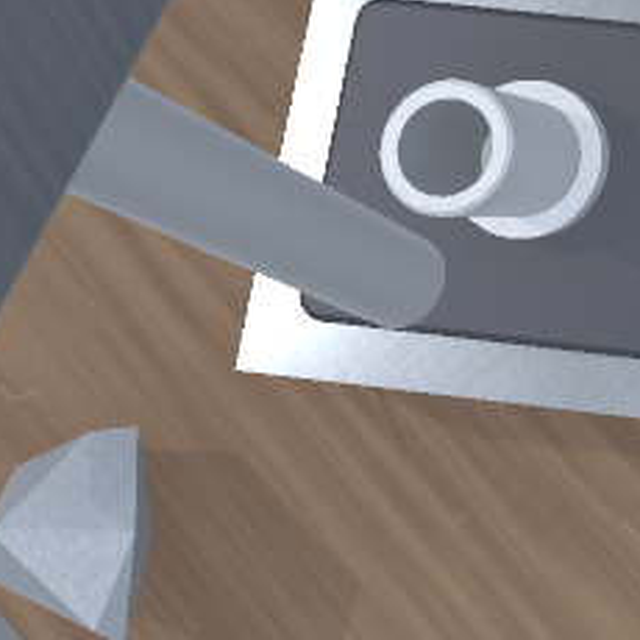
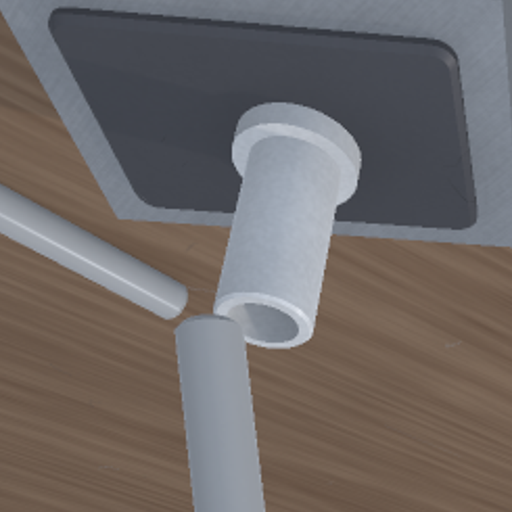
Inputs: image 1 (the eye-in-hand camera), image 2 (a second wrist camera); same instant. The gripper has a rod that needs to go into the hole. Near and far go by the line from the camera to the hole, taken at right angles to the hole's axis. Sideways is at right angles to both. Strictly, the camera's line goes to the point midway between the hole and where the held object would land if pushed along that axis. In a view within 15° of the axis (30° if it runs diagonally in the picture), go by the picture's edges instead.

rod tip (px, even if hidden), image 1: [409, 285]
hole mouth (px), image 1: [445, 147]
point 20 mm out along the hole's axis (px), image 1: [350, 133]
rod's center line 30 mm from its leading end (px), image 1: [162, 164]
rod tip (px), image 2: [208, 323]
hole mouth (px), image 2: [263, 323]
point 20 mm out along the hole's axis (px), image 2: [232, 474]
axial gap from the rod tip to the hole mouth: 7.5 mm
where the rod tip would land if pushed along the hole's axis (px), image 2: [221, 266]
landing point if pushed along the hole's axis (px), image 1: [441, 281]
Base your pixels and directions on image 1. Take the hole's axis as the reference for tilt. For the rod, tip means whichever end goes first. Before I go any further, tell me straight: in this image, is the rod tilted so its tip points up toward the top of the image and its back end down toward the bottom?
No
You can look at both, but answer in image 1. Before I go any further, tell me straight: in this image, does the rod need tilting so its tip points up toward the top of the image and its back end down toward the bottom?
Yes
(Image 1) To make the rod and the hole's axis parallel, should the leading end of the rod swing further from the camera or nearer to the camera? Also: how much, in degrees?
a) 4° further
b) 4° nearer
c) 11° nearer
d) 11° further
d
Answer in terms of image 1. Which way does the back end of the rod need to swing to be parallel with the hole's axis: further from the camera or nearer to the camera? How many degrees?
nearer, 11°
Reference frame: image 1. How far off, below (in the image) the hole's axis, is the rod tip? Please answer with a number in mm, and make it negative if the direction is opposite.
10.6
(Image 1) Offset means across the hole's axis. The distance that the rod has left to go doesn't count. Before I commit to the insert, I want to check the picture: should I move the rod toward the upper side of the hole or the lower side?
Move it toward the upper side in the picture.
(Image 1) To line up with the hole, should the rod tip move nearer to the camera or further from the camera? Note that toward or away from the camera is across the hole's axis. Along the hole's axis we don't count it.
further
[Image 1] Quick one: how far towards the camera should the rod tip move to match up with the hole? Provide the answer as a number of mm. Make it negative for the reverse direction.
-0.8
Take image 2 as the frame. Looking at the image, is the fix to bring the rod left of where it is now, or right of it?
The fix is to bring it right.
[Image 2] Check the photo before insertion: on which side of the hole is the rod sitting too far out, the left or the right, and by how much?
The left, 5.5 mm
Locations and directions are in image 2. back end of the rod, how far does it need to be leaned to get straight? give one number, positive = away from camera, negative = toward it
-9°
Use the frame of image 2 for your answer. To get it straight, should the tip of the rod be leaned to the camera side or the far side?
Lean it 9° to the far side.
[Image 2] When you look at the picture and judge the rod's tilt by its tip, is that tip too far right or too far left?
The tip is too far left.
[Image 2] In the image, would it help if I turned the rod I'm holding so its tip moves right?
Yes
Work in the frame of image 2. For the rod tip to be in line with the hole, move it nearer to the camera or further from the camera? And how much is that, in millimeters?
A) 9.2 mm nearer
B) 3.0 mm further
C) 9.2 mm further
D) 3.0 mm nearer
C
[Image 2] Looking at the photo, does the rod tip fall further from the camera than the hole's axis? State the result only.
no
